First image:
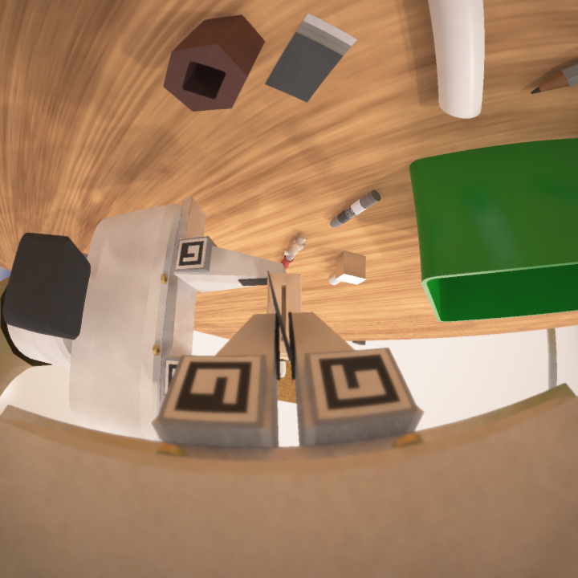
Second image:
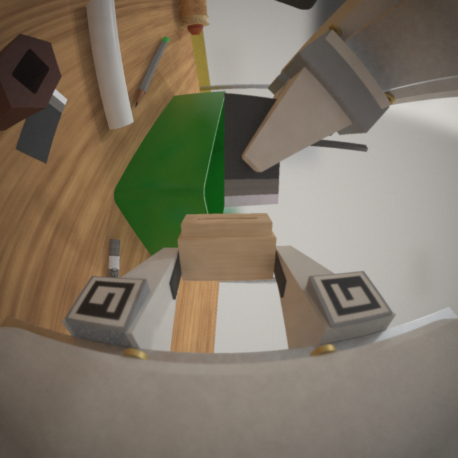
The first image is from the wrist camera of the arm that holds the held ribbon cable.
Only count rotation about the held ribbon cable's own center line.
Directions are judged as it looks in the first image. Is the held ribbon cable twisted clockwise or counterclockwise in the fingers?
Counterclockwise

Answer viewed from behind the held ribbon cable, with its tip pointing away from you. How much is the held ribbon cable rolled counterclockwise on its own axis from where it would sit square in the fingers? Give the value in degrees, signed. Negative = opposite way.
+13.3

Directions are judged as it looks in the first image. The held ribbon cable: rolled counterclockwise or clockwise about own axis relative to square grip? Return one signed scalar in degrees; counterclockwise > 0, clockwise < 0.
+13.3

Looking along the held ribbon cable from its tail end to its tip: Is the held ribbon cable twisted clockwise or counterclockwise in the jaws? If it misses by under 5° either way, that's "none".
Counterclockwise
